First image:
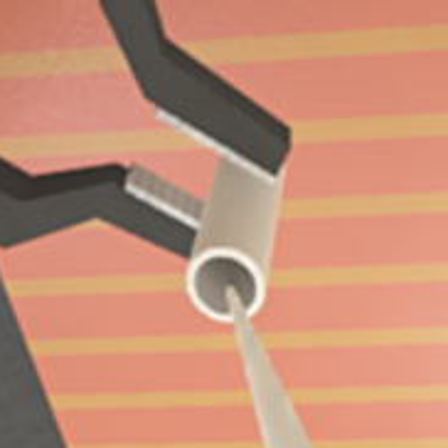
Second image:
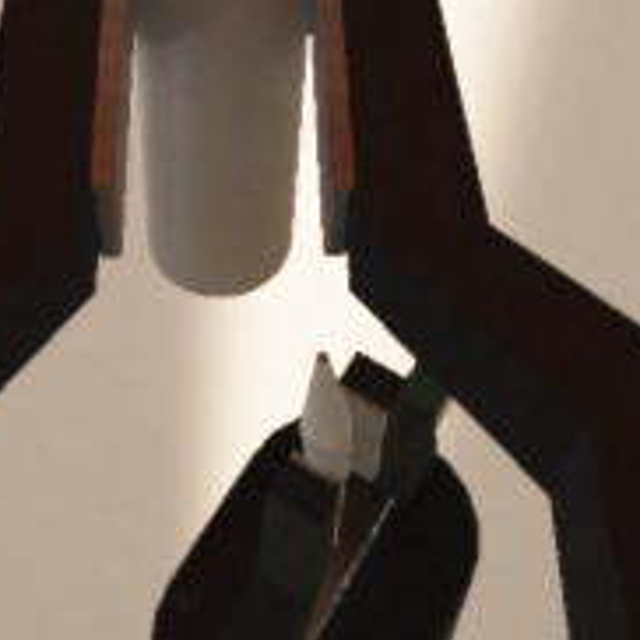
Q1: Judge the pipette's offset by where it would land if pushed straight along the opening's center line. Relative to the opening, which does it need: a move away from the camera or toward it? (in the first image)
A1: away

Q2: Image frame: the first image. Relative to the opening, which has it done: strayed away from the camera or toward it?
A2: toward

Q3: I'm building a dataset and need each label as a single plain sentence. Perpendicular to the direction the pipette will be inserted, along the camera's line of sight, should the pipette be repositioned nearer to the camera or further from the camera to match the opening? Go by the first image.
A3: It should be repositioned further from the camera.

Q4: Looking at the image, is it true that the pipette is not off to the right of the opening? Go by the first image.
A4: No

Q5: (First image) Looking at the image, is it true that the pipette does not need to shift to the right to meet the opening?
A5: Yes

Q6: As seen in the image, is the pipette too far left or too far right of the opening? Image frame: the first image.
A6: Too far right

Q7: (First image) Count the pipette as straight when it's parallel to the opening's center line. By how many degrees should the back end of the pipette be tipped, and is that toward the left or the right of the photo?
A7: 17.9°, toward the left.

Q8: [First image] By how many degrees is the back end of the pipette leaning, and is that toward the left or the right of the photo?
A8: 17.9°, toward the right.

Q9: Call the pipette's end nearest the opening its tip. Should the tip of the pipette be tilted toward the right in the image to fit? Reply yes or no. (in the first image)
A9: yes
